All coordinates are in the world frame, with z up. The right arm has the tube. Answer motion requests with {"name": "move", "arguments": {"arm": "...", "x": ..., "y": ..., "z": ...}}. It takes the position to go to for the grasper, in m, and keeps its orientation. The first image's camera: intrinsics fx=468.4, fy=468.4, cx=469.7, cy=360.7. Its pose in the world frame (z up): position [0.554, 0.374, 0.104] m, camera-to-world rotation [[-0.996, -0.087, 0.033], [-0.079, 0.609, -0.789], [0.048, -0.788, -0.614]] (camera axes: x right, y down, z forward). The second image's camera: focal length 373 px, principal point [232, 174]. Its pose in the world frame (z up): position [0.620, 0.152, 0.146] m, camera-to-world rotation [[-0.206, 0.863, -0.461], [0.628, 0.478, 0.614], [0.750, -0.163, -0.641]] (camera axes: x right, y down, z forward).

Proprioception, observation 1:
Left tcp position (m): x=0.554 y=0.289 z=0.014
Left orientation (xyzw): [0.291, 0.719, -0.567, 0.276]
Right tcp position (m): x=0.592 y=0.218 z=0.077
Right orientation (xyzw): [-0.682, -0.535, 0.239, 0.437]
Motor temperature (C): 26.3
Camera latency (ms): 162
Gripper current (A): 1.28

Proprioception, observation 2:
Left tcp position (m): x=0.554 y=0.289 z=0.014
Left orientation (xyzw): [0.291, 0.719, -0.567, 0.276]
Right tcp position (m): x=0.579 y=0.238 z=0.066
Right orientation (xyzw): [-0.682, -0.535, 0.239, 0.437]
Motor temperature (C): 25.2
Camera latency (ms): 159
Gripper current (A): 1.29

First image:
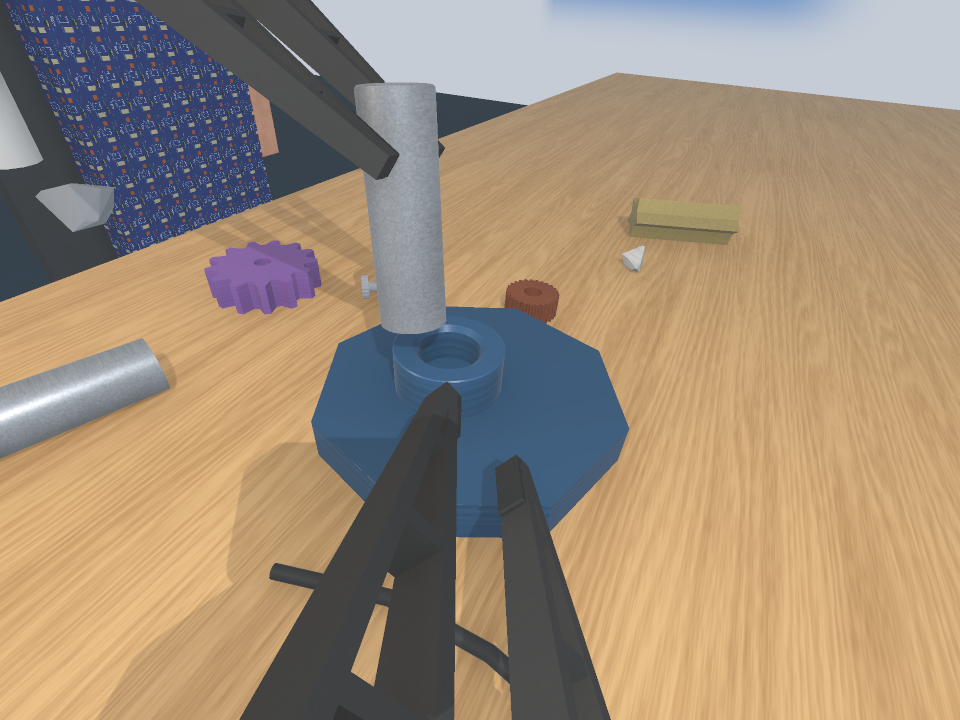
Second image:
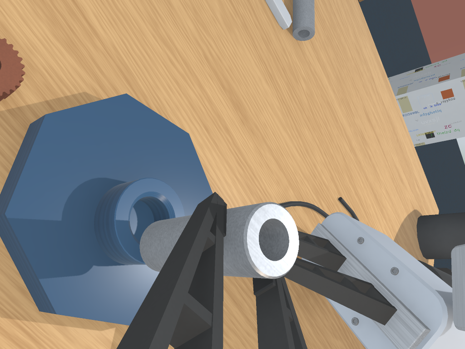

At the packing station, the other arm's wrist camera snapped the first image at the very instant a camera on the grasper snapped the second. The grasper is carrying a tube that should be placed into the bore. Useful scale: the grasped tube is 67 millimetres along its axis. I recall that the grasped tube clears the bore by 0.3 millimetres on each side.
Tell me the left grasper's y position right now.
0.289 m
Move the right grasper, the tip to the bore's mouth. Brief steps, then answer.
Now at x=0.579 y=0.238 z=0.066
Move by x=-0.012 y=-0.002 z=-0.010
x: 0.579 - 0.012 = 0.567
y: 0.238 - 0.002 = 0.236
z: 0.066 - 0.010 = 0.056
=> {"name": "move", "arguments": {"arm": "right", "x": 0.567, "y": 0.236, "z": 0.056}}
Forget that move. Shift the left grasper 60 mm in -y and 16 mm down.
{"name": "move", "arguments": {"arm": "left", "x": 0.554, "y": 0.229, "z": -0.002}}
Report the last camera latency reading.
159 ms
